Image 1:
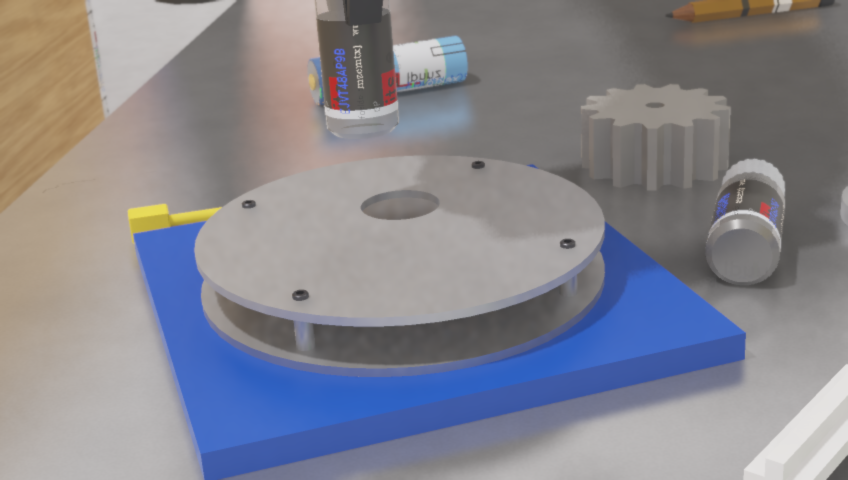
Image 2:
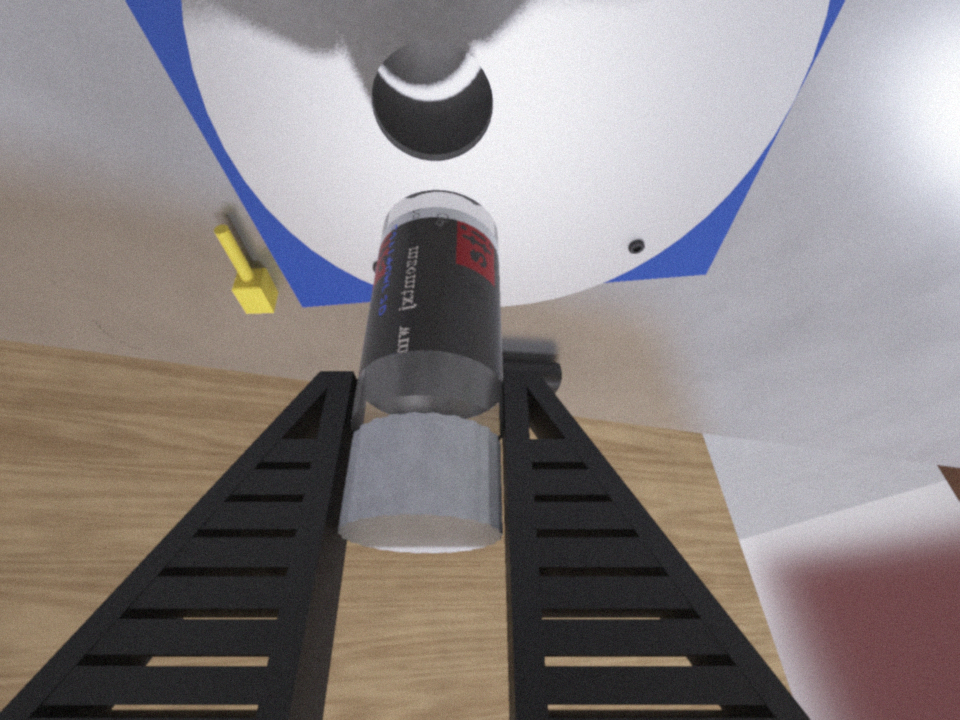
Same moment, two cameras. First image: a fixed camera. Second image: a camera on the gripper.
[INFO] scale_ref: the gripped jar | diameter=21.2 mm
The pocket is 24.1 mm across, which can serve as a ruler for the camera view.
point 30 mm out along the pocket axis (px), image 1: (393, 109)
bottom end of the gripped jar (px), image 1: (363, 131)
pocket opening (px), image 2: (433, 107)
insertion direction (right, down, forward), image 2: [-0.06, -0.84, 0.54]
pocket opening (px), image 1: (400, 204)
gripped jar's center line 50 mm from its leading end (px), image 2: (424, 496)
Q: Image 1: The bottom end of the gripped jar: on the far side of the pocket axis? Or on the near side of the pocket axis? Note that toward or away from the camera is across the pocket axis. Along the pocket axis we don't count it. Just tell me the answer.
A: near side
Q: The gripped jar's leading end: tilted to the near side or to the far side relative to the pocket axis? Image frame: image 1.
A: near side
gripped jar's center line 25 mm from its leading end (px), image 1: (356, 46)
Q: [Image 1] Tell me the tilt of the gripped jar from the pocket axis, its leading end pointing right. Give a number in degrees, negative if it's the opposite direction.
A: 0
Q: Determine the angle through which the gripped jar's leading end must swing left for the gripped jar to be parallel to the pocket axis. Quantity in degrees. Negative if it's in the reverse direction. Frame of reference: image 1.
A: 0
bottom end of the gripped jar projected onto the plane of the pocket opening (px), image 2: (439, 150)
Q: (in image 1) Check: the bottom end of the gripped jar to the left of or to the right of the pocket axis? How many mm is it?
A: left, 9.1 mm
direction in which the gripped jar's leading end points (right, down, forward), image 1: [0.07, 0.94, 0.33]
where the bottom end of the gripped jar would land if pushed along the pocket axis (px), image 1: (370, 210)
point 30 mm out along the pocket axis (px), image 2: (434, 207)
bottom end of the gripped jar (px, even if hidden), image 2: (441, 230)
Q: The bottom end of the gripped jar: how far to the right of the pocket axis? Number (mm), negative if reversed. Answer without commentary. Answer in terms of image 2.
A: 1.0
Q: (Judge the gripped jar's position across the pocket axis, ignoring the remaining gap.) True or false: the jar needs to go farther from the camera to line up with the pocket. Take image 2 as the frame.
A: False
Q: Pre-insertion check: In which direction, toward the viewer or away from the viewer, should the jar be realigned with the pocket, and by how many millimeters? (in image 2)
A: Toward the viewer, 9.4 mm
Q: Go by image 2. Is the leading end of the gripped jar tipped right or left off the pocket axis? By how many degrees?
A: right, 4°
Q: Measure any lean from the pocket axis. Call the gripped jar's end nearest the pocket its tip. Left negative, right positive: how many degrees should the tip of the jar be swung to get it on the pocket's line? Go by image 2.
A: -4°
